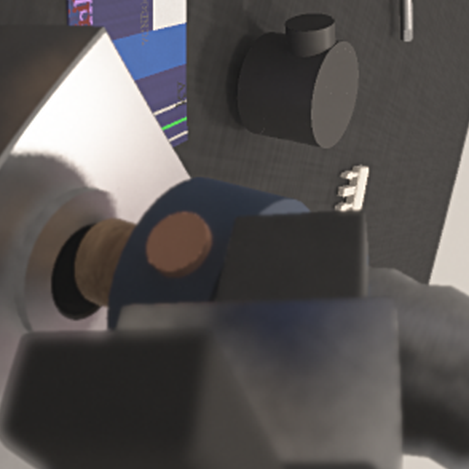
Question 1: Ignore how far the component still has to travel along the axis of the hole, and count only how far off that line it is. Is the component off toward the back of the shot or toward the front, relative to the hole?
Toward the back

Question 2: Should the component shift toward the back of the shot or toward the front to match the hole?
Toward the front

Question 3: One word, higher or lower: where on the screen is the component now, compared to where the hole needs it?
higher
